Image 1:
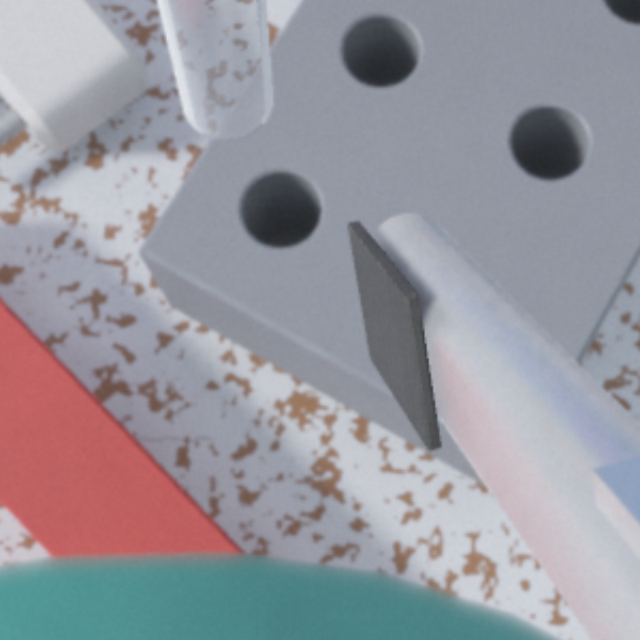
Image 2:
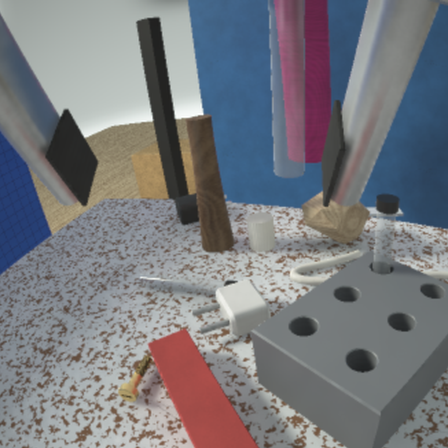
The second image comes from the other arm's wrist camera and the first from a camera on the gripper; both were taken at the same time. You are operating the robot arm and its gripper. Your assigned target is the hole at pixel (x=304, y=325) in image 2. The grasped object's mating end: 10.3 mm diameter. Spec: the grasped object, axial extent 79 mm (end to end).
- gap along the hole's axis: 8.00 cm
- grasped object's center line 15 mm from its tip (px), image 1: (219, 44)
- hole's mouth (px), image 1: (281, 208)
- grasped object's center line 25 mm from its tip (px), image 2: (288, 101)
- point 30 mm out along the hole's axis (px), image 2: (302, 273)
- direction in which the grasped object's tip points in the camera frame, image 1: [-0.08, 0.24, 0.97]
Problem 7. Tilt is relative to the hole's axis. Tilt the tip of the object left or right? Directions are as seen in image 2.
Right
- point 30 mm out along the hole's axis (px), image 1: (267, 146)
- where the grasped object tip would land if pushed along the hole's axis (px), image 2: (297, 344)
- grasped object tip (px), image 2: (289, 173)
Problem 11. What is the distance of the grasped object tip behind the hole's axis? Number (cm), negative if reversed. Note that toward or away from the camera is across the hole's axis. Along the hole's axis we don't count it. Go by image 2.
-1.30
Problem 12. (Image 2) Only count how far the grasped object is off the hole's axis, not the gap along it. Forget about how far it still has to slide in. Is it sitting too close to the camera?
Yes
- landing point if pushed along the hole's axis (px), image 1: (279, 283)
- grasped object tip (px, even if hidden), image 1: (228, 101)
